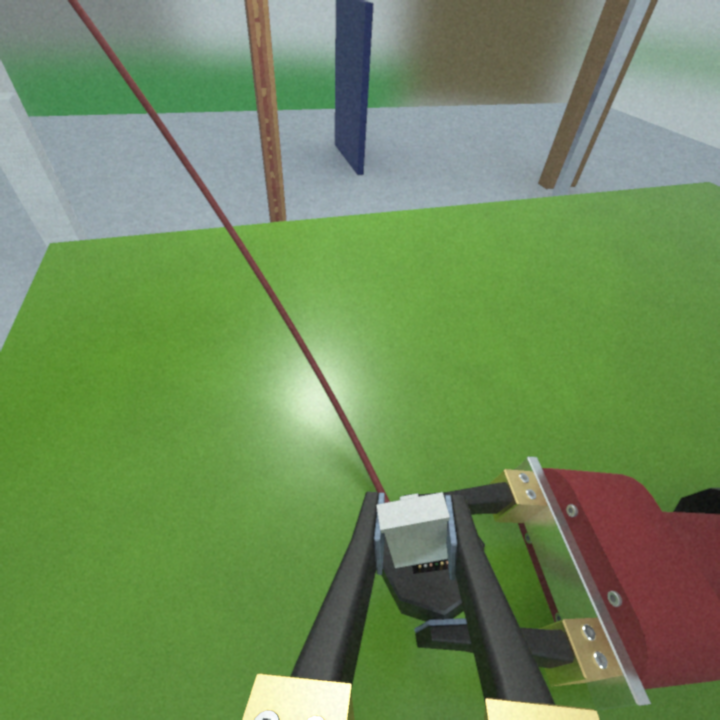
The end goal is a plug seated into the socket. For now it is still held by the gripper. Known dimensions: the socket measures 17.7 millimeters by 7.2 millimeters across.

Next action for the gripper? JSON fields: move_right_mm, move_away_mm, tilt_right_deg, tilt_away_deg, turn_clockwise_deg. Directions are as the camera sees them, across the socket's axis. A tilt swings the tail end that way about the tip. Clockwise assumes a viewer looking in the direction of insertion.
{"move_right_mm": 5.6, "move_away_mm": 4.0, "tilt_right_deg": 5, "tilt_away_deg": -2, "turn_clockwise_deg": 1}

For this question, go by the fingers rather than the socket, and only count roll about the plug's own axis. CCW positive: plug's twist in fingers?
+12°

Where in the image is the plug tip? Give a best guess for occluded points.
[419, 552]

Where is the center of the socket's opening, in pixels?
[436, 559]

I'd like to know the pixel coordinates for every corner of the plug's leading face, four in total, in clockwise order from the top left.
[391, 547], [443, 537], [448, 558], [395, 568]

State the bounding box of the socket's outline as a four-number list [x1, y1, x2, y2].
[409, 545, 463, 574]

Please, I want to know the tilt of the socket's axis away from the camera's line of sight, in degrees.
17 degrees

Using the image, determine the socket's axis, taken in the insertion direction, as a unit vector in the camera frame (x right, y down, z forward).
[0.10, 0.69, 0.72]

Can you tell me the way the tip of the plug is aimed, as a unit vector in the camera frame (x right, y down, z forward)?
[0.18, 0.72, 0.67]

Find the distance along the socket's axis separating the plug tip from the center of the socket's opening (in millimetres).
16.9 mm

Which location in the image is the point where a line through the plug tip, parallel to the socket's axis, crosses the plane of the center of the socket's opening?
[419, 568]
